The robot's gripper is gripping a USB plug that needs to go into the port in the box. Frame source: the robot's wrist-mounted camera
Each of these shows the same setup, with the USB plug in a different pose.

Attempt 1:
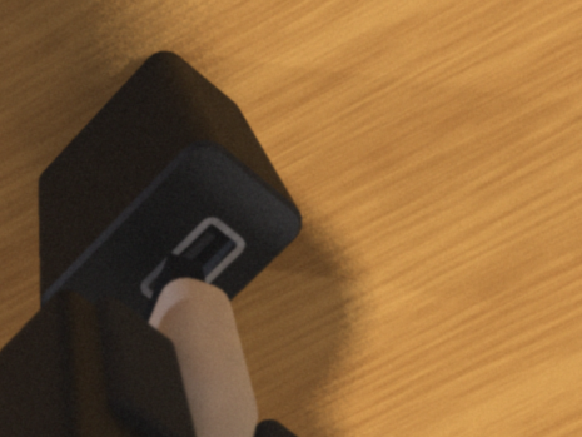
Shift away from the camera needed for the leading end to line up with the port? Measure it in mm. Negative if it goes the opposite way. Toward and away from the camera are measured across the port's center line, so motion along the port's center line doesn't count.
-0.9

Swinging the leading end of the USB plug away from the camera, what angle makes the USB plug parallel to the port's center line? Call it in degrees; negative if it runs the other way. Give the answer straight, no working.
-5

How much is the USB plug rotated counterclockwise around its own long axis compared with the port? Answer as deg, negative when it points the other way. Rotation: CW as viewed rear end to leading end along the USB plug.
22

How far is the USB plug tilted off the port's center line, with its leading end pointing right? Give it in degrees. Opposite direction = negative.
3
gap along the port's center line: 4.3 mm

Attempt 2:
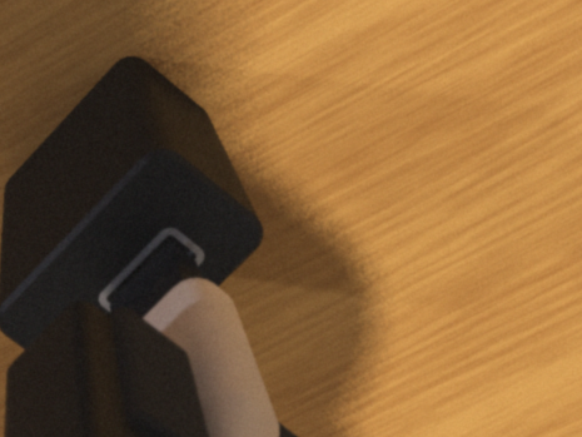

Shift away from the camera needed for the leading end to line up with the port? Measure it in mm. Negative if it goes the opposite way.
0.0

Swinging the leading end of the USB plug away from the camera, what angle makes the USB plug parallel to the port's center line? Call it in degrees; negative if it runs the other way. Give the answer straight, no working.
0

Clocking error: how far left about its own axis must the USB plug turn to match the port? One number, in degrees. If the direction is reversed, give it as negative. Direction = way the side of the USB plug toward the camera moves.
0

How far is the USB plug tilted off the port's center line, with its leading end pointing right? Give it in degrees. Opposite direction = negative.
0
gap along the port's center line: 1.4 mm

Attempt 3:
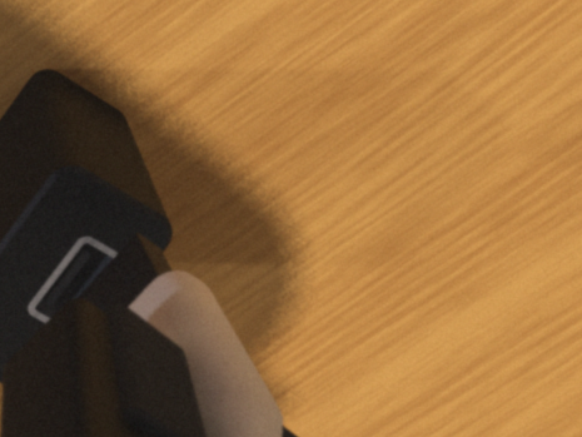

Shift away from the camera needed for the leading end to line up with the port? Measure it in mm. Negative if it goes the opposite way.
5.6

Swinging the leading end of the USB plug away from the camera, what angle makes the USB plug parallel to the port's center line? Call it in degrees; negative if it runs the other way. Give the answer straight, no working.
3

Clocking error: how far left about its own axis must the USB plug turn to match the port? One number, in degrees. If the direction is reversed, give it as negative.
6

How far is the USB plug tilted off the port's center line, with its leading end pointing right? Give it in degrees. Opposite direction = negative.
-5
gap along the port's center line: 8.8 mm

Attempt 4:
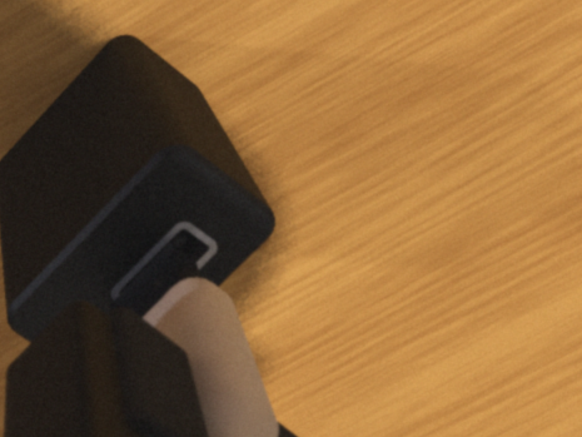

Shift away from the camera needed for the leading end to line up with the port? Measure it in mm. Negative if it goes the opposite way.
-1.0

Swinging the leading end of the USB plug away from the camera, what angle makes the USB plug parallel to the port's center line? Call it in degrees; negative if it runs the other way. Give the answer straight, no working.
-5

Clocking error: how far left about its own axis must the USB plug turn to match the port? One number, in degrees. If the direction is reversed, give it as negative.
-1

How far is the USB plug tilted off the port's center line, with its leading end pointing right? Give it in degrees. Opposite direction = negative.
3
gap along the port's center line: 0.4 mm

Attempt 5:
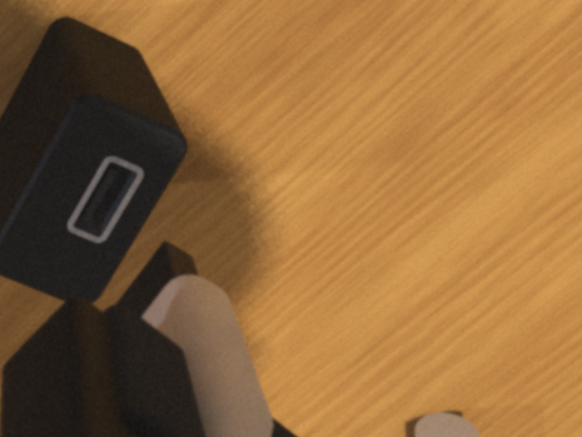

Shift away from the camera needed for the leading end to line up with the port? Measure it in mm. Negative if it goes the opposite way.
1.5

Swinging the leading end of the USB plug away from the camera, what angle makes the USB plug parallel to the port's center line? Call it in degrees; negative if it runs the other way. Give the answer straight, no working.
-3

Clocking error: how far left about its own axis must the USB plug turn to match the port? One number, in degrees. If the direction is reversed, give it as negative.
6

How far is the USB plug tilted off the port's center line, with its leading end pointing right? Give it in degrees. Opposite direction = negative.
3
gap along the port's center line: 26.0 mm

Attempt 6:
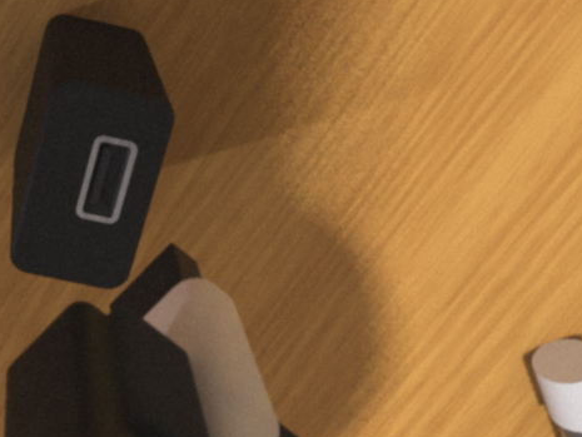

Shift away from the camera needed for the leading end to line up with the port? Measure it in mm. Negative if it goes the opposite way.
-1.5

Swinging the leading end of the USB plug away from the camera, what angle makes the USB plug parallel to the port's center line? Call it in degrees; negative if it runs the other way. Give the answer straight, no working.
0

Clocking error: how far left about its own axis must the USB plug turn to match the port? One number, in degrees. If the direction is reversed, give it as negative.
27

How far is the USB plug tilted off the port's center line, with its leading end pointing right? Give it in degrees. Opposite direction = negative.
0
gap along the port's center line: 28.6 mm
